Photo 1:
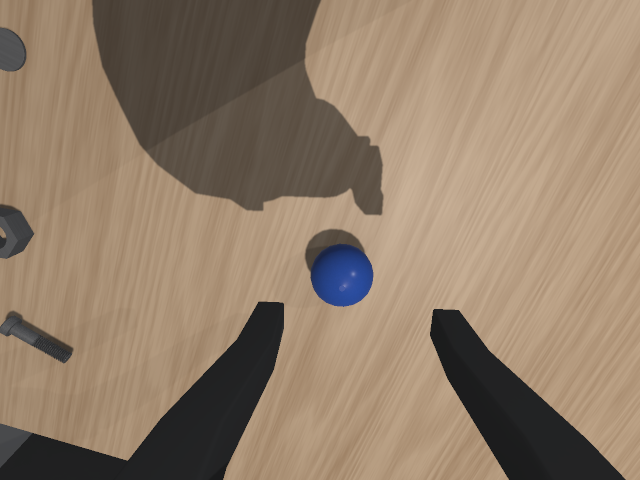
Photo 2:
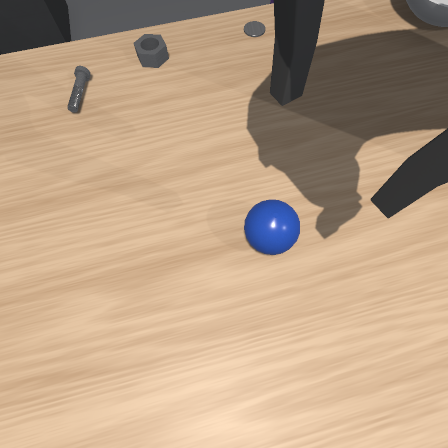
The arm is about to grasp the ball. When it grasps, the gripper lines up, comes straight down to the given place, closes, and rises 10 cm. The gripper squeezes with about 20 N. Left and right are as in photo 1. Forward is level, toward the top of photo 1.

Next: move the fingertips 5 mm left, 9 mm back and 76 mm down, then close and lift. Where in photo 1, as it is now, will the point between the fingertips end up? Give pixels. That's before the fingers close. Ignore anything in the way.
[342, 264]

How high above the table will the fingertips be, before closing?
18 mm

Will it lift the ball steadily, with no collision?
Yes

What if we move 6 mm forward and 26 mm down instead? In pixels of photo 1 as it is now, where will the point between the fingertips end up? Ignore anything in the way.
[354, 276]

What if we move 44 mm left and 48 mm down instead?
[260, 268]
